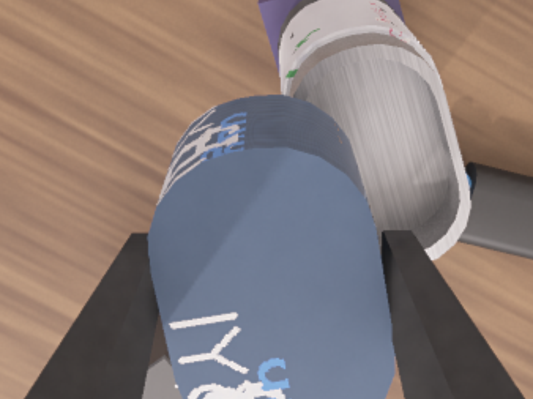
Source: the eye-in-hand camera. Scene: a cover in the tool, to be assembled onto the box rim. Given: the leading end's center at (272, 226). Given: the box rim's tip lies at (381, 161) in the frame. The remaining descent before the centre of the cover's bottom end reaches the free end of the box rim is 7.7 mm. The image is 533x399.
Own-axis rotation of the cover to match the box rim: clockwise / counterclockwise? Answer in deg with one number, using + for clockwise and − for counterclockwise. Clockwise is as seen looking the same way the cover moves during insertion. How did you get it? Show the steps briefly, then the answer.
Across its leading end, its midline runs from (181, 241) to (364, 211)
Matched to the box rim, that would run from (183, 250) to (362, 202)
So it's rolled about 6° clockwise
Answer: -6
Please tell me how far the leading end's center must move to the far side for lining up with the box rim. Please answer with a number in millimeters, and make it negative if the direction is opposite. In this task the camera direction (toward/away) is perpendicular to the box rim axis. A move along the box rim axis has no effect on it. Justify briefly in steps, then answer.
Leading end at (272, 226), box rim at (381, 161)
Gap along the axis ≈ 7.7 mm
Pushed straight on, it lands at (272, 208)
Its miss has a component of 27.6 px to the far side
Scale that way ≈ 4.72 px/mm
Offset = 27.6 / 4.72 = 5.8 mm
Answer: -5.8
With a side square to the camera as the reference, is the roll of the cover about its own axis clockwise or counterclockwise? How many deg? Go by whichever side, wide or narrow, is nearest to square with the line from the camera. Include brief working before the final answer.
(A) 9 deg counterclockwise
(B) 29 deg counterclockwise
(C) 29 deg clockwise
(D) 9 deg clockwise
Across its leading end, its midline runs from (181, 241) to (364, 211)
Square to the camera, that would run from (179, 227) to (365, 225)
So it's rolled about 9° counterclockwise
Answer: A
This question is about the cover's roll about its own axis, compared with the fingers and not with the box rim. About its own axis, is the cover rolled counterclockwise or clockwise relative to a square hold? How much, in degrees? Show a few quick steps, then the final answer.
Across its leading end, its midline runs from (181, 241) to (364, 211)
Square in the fingers, that would run from (179, 227) to (365, 225)
So it's rolled about 9° counterclockwise
Answer: 9 deg counterclockwise
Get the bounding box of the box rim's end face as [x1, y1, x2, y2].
[290, 44, 470, 272]
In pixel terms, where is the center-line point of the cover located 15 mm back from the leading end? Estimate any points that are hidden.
(273, 267)
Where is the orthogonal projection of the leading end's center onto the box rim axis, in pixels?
(387, 177)
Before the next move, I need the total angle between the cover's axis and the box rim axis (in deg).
0
